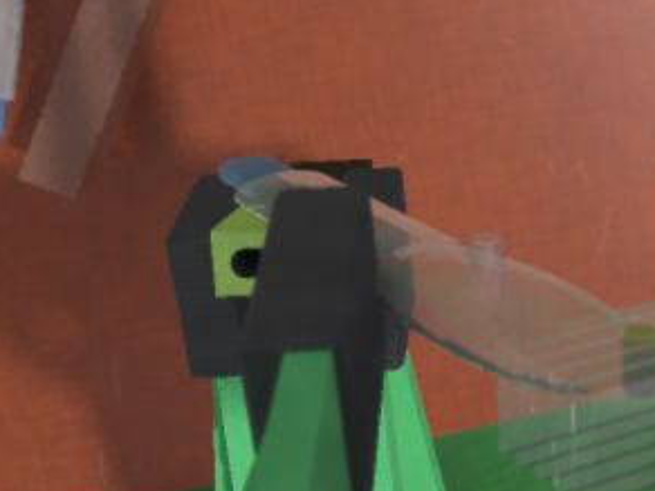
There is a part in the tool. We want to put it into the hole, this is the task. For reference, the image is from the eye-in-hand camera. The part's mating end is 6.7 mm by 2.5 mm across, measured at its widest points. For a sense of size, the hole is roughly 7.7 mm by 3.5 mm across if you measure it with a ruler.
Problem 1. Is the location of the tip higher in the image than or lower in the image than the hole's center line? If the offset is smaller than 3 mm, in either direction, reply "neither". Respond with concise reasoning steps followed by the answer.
Tip at [240, 165], hole at [263, 262]
Gap along the axis ≈ 2.6 mm
Pushed straight in, it lands at [245, 161]
Its miss has a component of 100.9 px up in the image
Scale that way ≈ 8.14 px/mm
Offset = 100.9 / 8.14 = 12.4 mm
=> Higher
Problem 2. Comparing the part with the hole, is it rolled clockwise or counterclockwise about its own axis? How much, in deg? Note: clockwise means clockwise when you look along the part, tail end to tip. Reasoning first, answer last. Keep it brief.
Across its tip, its midline runs from [239, 158] to [240, 172]
Matched to the hole, that would run from [239, 158] to [240, 172]
So it's rolled about 0°
=> 0 degrees
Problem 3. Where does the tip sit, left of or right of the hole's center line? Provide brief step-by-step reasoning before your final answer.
Tip at [240, 165], hole at [263, 262]
Gap along the axis ≈ 2.6 mm
Pushed straight in, it lands at [245, 161]
Its miss has a component of 15.1 px left
Scale that way ≈ 8.28 px/mm
Offset = 15.1 / 8.28 = 1.8 mm
=> Left
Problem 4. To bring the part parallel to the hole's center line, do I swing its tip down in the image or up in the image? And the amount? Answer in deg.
2 degrees down
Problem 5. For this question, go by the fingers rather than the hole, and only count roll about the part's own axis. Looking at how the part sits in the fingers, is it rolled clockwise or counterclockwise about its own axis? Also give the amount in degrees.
1 degree clockwise
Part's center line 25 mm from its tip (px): [320, 210]
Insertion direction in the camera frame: [0.00, -0.12, 0.99]
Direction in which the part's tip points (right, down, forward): [-0.54, -0.14, 0.83]
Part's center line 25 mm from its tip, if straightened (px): [178, 209]
